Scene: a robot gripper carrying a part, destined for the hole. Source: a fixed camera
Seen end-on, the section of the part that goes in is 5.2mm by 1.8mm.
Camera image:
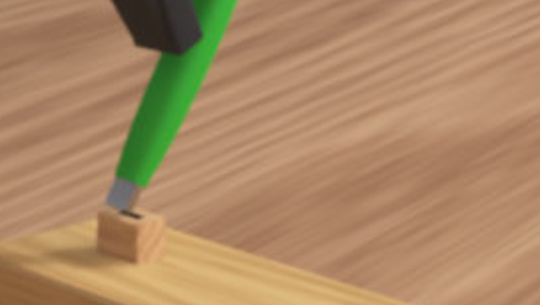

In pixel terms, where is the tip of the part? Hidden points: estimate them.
(117, 208)

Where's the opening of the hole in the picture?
(131, 214)

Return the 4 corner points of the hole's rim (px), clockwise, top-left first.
(116, 212), (125, 210), (146, 217), (137, 219)

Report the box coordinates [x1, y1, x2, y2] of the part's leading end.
[103, 203, 131, 214]

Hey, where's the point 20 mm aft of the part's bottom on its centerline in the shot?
(165, 103)

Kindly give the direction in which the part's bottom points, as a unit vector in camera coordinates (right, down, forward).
[-0.41, 0.91, 0.01]

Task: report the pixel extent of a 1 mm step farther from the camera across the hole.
1.6

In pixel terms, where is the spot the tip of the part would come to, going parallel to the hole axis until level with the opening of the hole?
(117, 216)

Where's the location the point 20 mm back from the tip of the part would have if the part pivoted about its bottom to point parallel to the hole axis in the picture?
(118, 95)

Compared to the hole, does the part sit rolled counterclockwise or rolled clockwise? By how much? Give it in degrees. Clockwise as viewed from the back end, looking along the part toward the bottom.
Can't tell exactly from this view: somewhere between 14.0 degrees clockwise and 16.0 degrees counterclockwise. A closer look or another angle would help.

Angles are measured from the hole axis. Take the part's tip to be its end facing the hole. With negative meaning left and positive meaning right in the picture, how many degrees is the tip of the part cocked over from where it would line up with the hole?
-23.6°

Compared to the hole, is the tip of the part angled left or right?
Left.

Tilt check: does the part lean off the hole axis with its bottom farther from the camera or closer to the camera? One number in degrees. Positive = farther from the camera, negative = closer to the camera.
-22.0

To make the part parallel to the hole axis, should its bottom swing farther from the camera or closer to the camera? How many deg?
22.0 degrees farther
